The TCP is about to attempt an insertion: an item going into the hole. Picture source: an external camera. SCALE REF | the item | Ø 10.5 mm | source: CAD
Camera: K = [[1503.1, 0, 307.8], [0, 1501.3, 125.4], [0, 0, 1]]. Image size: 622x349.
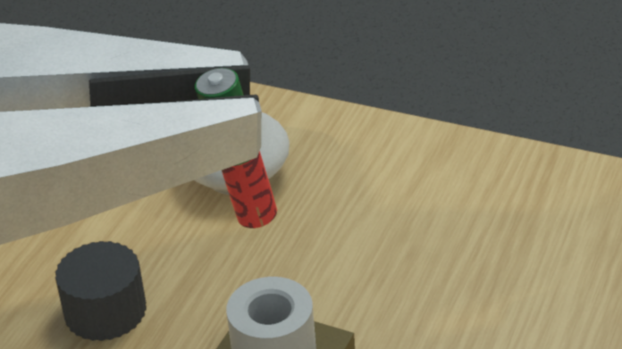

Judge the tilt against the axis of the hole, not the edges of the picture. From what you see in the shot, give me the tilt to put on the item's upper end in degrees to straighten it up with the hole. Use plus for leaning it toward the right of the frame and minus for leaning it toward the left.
8°

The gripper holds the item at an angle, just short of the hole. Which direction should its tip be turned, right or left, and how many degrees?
Left, 8 degrees

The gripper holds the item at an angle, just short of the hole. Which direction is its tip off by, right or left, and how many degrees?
Right, 8 degrees
